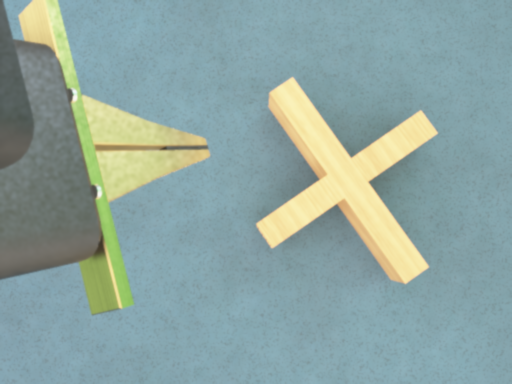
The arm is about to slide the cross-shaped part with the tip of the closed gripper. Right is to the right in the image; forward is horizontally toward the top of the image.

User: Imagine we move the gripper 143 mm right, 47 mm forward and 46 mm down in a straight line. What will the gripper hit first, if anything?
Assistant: Nothing
